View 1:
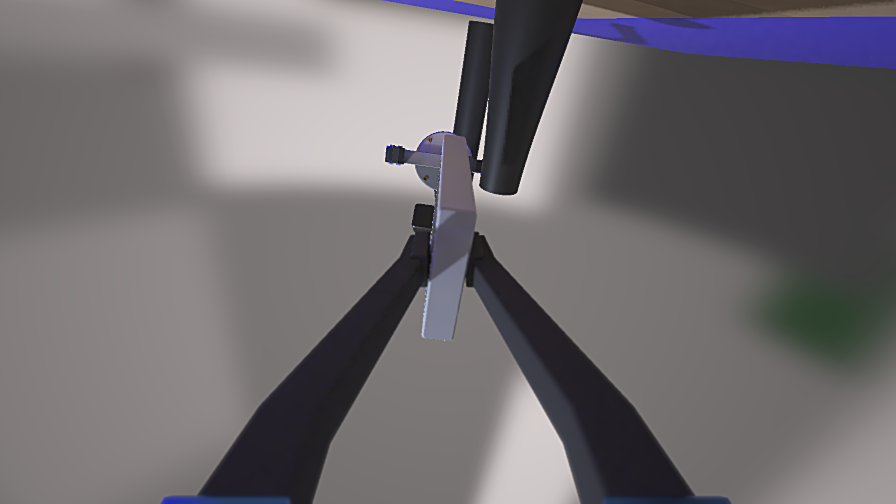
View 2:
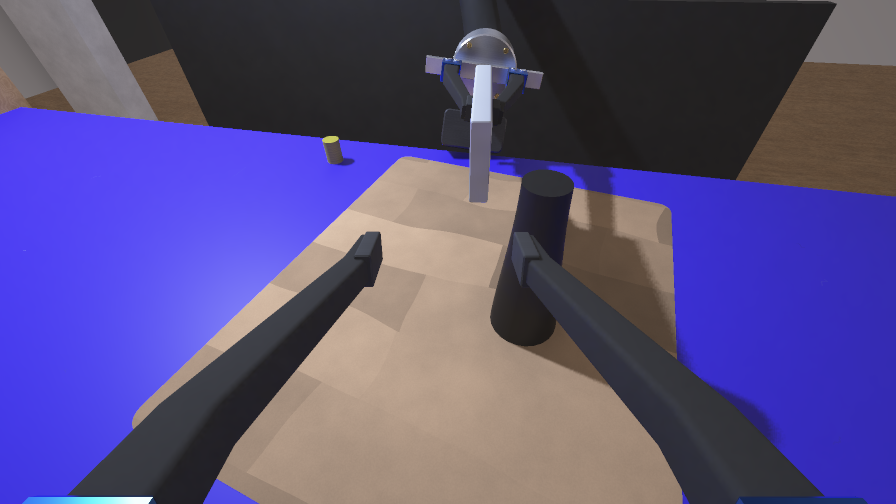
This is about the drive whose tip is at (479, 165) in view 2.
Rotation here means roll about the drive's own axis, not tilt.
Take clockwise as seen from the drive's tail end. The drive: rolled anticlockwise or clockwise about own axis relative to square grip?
Clockwise

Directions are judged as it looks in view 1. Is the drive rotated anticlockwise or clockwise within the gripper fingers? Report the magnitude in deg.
7.6° clockwise

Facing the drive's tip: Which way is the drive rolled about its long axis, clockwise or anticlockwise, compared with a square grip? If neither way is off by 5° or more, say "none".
Anticlockwise

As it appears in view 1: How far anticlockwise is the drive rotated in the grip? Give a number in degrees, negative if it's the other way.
-7.6
